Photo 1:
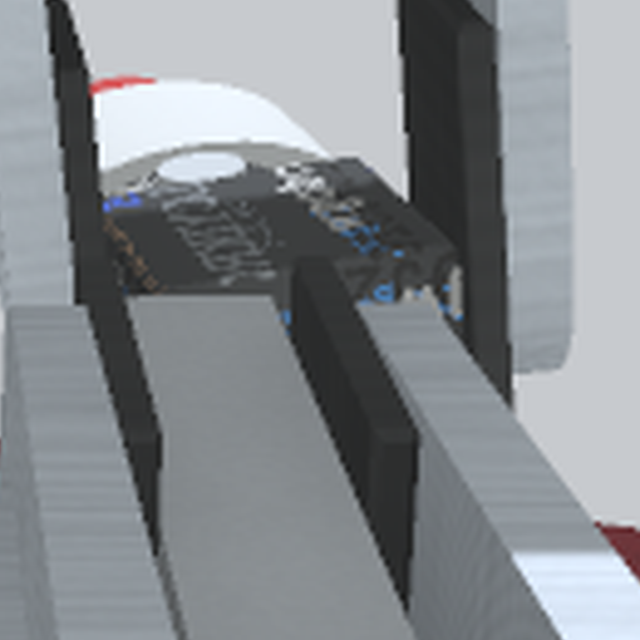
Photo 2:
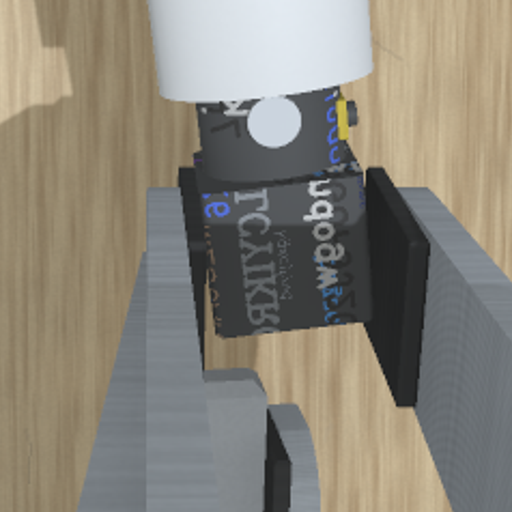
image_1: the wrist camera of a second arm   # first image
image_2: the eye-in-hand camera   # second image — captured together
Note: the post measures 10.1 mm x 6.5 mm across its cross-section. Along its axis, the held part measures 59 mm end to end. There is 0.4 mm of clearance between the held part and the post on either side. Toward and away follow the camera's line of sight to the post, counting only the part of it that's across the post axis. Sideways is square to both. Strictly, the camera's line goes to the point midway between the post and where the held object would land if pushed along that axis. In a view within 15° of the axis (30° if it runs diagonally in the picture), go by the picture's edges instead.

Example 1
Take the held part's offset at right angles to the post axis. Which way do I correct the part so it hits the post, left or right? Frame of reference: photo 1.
left

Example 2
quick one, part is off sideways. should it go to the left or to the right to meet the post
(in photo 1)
to the left

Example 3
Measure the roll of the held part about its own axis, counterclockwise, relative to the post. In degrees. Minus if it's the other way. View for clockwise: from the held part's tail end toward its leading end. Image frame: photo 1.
-7

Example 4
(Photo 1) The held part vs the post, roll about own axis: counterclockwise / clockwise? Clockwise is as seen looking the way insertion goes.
Clockwise

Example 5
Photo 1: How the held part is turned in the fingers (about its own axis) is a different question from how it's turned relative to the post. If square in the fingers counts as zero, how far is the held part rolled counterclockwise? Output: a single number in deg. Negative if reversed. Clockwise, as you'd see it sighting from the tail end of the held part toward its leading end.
0

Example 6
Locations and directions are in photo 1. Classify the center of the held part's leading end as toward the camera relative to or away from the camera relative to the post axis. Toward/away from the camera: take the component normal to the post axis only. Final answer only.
Away

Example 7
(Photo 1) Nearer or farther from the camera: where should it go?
nearer

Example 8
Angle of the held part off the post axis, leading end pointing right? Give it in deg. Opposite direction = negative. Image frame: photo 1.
7

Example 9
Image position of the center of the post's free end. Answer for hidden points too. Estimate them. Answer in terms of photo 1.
[182, 337]

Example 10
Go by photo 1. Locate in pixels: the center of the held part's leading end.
[316, 388]

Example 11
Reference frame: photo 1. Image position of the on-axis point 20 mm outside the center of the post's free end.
[150, 234]

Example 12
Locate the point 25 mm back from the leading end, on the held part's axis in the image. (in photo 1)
[217, 265]

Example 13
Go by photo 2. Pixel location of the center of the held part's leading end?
[287, 301]

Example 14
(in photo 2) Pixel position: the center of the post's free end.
[224, 375]

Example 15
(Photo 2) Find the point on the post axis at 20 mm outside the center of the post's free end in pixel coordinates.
[228, 232]

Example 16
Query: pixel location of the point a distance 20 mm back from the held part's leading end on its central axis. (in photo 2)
[274, 163]

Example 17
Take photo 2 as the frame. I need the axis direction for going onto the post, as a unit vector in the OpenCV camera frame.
[0.00, 0.95, 0.31]

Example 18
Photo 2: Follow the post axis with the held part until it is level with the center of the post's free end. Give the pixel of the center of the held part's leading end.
[285, 348]

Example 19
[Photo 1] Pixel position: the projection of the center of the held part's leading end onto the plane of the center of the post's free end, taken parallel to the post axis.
[334, 430]
